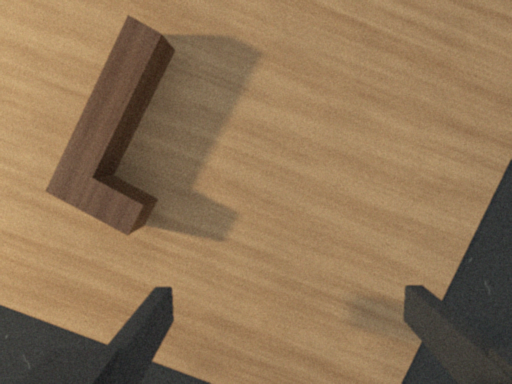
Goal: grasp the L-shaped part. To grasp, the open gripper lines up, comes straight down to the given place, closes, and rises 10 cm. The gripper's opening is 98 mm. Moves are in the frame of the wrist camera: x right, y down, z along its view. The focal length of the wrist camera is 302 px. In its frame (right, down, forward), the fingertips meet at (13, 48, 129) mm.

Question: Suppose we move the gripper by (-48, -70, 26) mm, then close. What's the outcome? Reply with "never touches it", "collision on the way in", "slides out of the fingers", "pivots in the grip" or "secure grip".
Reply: collision on the way in
